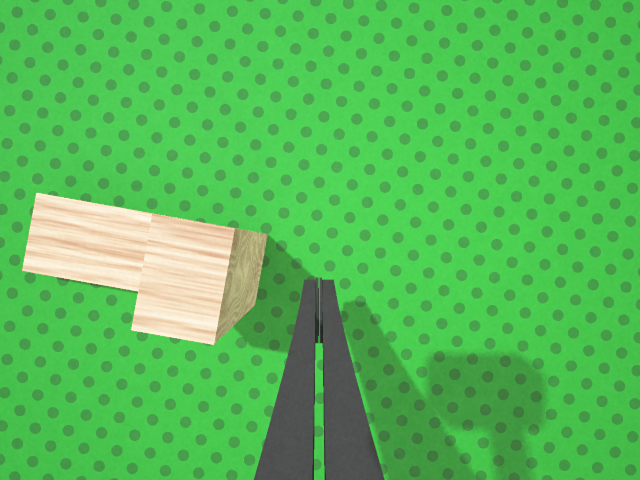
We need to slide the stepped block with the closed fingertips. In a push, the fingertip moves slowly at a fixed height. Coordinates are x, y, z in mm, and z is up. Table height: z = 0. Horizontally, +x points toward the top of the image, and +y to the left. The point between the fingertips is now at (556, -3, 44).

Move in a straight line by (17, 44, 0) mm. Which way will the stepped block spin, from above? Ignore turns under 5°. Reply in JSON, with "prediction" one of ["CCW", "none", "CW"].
{"prediction": "CCW"}

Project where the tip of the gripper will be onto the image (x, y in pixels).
(199, 241)

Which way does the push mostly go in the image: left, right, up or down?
left

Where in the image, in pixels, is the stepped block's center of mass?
(173, 259)

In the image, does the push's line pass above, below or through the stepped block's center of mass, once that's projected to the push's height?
Above it
